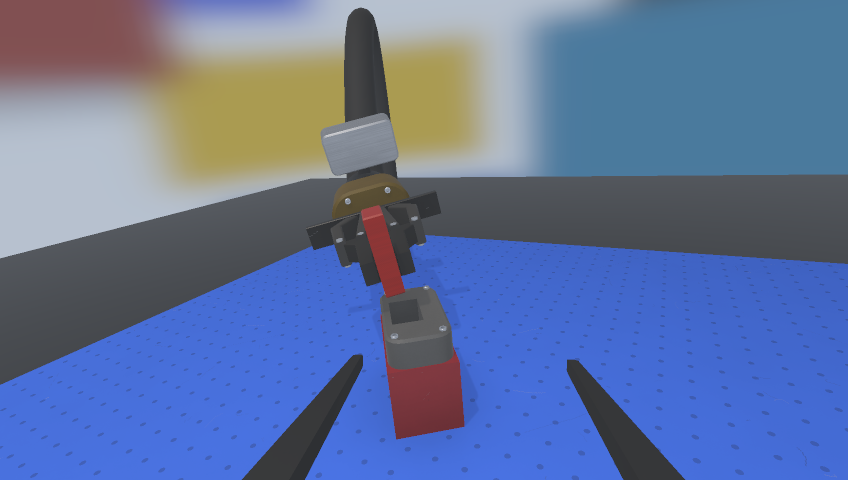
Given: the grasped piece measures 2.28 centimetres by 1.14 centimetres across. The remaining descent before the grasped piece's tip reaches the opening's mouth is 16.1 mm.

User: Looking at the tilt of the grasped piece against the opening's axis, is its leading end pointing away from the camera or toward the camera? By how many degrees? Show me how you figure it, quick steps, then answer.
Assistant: If it were straight, the grasped piece would be seen about 67° from end-on
It's seen about 66° from end-on
Its top leans 67 - 66 = 1° toward the camera, so its leading end points away from the camera
Final answer: Away, 1 deg
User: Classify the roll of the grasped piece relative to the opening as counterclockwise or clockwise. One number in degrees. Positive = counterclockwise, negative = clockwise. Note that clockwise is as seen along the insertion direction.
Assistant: 1
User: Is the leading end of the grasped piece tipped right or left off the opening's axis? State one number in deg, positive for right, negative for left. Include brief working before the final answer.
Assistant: Leading end at (394, 288)
30 mm back along its center line: (380, 241)
If it were straight, that would be at (388, 240)
The difference has a component of 8.0 px left
At about 1.76 px/mm, that's 8.0 / 1.76 = 4.5 mm
Its top leans asin(4.5 / 30) = 9° that way, so its leading end points right
Final answer: 9
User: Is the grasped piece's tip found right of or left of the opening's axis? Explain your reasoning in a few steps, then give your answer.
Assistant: Leading end at (394, 288), opening at (405, 310)
Gap along the axis ≈ 16.1 mm
Pushed straight in, it lands at (397, 312)
Its miss has a component of 8.2 px left
Scale that way ≈ 1.65 px/mm
Offset = 8.2 / 1.65 = 5.0 mm
Final answer: Left
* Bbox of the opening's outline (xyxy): [388, 298, 423, 324]
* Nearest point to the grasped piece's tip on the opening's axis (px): (402, 286)
